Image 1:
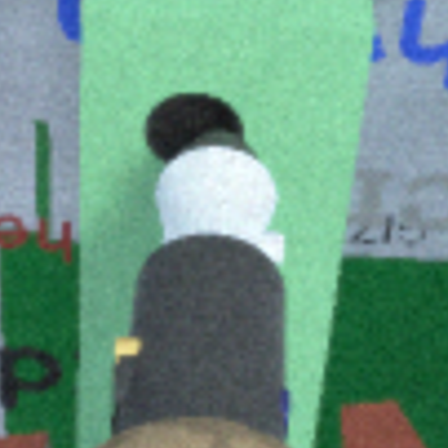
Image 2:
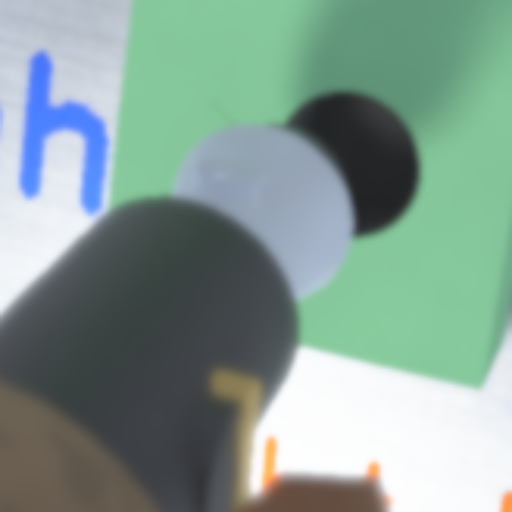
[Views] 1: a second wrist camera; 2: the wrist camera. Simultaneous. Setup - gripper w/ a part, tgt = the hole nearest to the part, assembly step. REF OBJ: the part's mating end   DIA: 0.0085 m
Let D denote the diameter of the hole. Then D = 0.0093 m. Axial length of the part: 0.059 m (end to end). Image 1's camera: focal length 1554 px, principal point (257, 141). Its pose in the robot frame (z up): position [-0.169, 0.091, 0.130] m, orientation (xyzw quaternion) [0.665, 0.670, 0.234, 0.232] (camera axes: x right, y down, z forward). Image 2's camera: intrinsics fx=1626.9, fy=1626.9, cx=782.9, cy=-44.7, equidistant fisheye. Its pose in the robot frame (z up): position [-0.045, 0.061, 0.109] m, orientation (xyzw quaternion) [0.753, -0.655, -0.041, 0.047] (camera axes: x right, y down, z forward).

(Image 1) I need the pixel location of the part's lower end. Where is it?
(218, 154)
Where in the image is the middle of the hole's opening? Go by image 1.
(193, 132)
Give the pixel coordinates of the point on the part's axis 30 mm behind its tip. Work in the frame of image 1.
(206, 362)
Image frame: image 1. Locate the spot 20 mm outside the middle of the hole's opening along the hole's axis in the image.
(186, 271)
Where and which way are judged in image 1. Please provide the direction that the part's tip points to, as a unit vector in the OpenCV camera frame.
[0.01, -0.55, 0.83]
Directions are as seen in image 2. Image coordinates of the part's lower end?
(294, 173)
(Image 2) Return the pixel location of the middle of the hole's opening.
(347, 165)
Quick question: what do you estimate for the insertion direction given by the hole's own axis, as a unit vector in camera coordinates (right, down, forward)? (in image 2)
[0.00, -0.12, 0.99]
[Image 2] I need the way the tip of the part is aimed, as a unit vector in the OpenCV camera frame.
[0.00, -0.21, 0.98]
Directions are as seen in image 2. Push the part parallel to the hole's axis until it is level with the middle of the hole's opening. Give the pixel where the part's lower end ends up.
(310, 159)
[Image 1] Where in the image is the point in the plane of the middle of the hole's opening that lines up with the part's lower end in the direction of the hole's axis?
(219, 131)
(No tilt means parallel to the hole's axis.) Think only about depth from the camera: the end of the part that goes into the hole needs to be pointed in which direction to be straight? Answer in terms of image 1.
Toward the camera
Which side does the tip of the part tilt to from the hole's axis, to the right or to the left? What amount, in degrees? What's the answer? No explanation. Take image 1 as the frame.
Right, 1°
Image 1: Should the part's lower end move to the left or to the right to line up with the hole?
Left
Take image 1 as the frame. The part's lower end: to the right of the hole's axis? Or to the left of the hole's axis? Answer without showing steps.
Right
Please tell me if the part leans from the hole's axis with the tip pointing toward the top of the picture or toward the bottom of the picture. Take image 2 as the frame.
Up
